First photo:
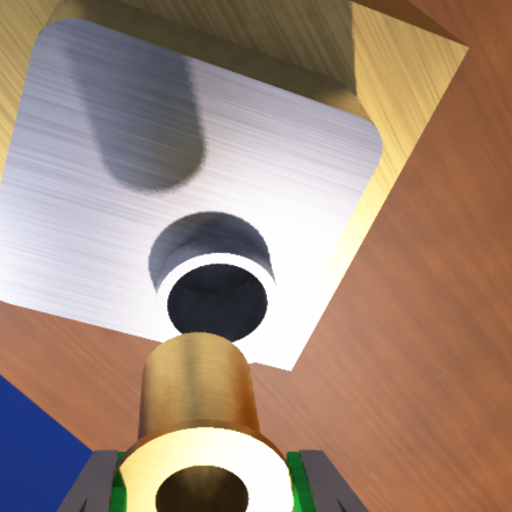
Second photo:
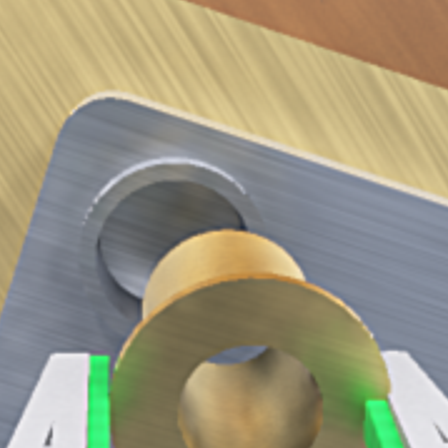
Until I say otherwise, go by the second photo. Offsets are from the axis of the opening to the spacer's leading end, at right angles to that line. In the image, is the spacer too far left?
No
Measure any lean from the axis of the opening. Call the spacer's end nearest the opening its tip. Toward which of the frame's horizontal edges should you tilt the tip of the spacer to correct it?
Toward the bottom edge
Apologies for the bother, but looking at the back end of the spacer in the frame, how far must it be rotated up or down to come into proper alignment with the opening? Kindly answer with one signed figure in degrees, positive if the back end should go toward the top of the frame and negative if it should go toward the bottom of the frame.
+6°
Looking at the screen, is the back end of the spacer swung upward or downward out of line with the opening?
downward
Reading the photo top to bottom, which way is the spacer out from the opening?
Toward the bottom
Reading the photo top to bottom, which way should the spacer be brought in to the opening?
Toward the top
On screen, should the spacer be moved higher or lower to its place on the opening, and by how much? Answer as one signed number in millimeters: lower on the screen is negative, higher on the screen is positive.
+2 mm
